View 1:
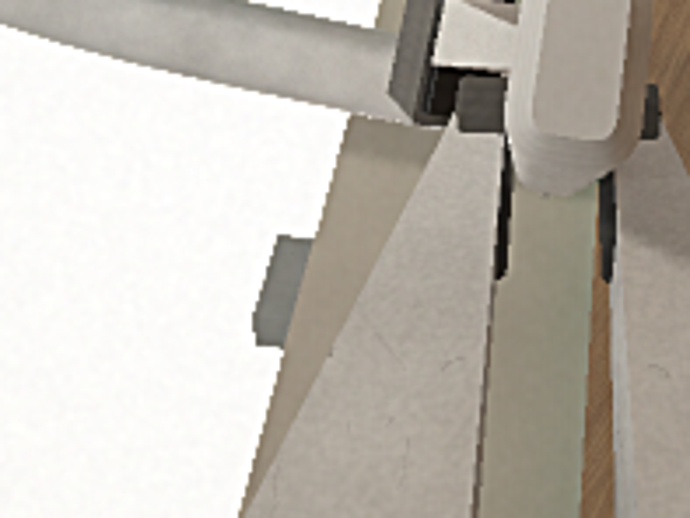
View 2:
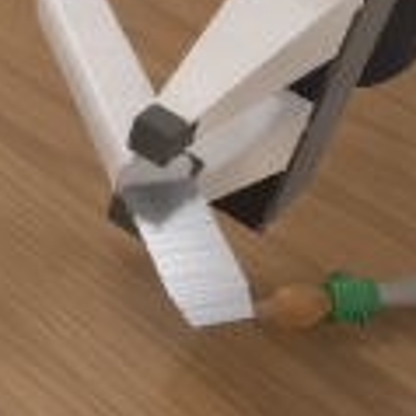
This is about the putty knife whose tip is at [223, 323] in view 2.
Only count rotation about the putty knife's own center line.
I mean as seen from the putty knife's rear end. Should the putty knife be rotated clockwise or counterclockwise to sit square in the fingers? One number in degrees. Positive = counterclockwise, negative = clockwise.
6

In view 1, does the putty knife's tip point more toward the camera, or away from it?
away

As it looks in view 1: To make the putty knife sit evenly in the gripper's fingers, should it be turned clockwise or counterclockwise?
counterclockwise
